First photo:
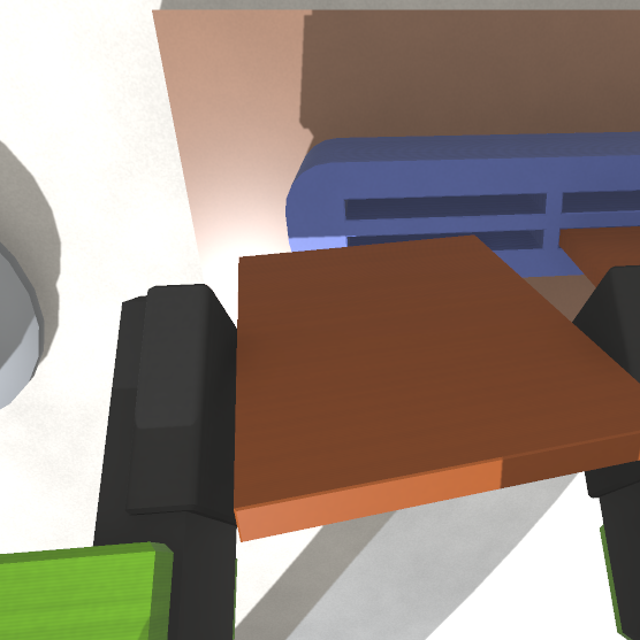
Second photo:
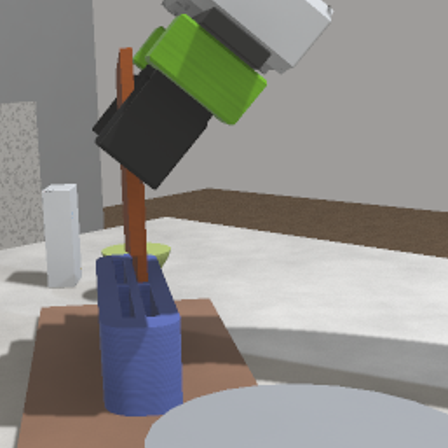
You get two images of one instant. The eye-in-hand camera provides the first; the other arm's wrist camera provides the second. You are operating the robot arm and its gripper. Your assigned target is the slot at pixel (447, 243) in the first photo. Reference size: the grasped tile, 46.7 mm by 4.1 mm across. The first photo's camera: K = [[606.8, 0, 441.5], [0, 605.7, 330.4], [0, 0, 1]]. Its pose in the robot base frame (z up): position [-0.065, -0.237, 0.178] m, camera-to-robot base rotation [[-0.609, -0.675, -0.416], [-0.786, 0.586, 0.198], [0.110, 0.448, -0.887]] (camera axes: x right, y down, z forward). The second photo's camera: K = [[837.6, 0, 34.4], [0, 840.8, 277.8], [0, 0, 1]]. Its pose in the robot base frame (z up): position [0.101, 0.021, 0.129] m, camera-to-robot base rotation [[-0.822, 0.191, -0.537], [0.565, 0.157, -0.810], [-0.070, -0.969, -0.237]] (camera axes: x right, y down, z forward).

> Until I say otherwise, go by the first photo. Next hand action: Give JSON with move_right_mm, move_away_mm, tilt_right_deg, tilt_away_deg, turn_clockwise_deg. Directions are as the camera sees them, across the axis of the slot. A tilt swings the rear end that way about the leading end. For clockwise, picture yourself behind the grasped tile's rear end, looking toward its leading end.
{"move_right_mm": 18.5, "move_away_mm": 9.0, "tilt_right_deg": -10, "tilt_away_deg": -1, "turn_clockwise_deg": 0}

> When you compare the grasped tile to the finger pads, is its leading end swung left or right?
Left
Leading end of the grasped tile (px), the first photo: (362,254)
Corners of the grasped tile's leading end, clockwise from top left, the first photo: (238,256), (474,234), (473,253), (242,277)
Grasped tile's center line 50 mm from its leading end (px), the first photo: (428,380)
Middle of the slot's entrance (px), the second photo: (148,299)
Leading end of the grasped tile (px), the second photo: (133,253)
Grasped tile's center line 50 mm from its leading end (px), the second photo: (126,115)
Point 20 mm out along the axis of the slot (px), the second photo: (146,249)
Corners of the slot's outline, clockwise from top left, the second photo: (138,284), (149,283), (159,315), (146,316)
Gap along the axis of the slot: 23 mm
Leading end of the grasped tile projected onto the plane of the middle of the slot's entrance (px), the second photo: (135,313)
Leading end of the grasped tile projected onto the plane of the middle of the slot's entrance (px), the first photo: (363,221)

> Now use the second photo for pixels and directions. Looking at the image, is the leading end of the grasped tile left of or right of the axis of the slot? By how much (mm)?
Left, 5 mm

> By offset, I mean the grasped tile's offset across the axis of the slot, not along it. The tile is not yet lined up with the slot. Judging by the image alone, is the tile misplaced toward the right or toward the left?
Toward the left
